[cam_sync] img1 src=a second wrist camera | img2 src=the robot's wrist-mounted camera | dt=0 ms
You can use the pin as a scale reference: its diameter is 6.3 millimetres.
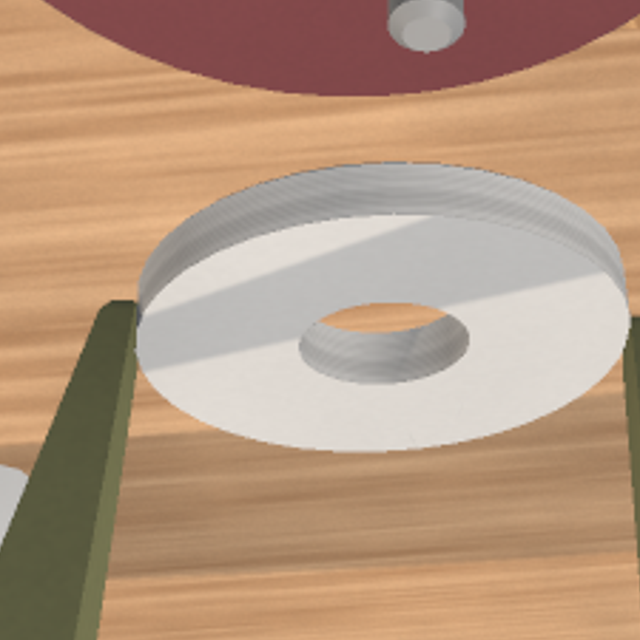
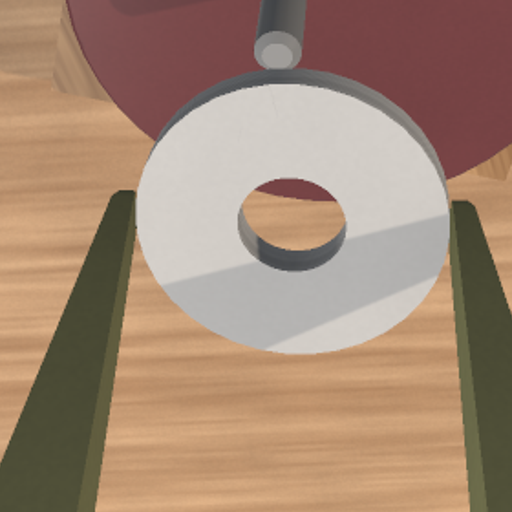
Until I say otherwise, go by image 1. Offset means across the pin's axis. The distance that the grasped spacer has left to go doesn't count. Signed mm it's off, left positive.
3.8 mm

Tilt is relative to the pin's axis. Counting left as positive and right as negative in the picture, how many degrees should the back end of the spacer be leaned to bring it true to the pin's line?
1.8°

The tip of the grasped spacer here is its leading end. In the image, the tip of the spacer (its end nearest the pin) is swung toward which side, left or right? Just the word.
left

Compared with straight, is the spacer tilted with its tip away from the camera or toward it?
It's tilted with its tip toward the camera.

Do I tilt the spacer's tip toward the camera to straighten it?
No.

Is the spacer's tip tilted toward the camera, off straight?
Yes.

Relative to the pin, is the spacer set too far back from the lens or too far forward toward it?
Too far forward toward the lens, 2.0 mm.
